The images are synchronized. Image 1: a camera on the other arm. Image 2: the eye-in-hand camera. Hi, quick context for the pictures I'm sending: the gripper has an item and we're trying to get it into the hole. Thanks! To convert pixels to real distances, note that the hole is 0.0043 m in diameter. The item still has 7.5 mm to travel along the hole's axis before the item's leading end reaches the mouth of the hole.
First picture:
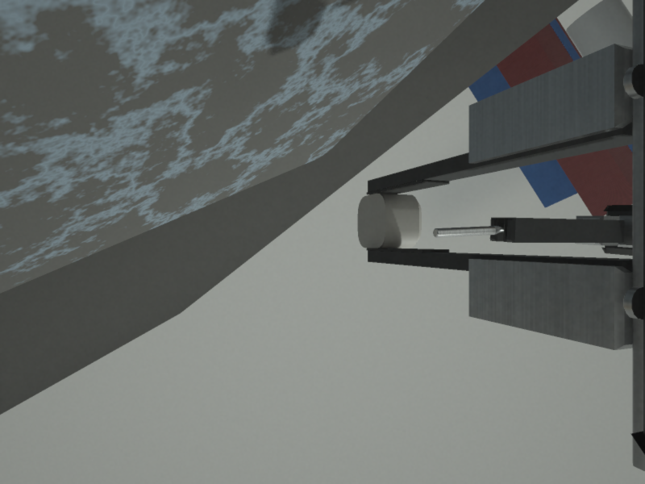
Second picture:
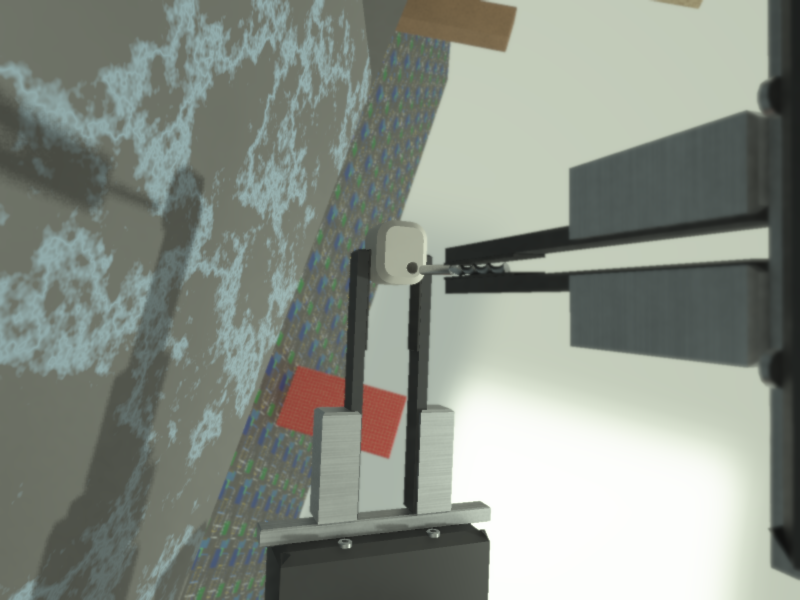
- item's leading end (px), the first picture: (435, 233)
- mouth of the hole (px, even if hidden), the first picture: (416, 230)
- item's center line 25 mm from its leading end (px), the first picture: (491, 230)
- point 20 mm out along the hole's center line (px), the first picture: (461, 230)
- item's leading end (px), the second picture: (423, 270)
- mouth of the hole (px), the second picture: (412, 267)
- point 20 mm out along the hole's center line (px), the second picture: (436, 264)
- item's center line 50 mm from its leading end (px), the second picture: (491, 269)
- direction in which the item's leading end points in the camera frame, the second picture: [-0.33, -0.04, 0.94]
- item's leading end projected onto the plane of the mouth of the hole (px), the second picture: (414, 271)
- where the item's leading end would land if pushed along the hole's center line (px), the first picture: (417, 232)
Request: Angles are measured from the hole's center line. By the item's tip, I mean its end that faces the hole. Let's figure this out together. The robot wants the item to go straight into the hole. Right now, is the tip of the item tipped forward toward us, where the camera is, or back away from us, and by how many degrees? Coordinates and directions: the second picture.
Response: Back away from us, 3 degrees.
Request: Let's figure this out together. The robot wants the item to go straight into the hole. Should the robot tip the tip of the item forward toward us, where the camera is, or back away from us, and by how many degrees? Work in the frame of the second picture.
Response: Forward toward us, 3 degrees.
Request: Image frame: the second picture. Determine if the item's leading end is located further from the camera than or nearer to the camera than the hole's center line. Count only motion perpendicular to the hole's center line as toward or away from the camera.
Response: further
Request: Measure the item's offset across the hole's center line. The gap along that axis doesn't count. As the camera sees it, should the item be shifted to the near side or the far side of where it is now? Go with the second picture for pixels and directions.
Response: the near side
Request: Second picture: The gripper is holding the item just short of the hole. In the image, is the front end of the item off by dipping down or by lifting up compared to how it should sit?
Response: up
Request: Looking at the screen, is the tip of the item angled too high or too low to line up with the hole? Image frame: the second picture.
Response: Too high
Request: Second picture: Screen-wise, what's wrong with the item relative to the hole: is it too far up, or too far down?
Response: It's too far down on the screen.
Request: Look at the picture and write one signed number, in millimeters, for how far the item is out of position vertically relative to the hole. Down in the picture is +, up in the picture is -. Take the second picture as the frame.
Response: +1.3 mm
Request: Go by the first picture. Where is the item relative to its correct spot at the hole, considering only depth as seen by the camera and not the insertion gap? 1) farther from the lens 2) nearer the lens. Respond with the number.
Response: 2
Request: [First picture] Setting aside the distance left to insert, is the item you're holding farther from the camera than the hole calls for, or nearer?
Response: Nearer
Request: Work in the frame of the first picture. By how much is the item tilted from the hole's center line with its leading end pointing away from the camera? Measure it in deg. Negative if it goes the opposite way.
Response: 2
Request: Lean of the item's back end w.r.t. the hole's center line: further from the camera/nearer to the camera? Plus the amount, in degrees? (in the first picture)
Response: nearer, 2°
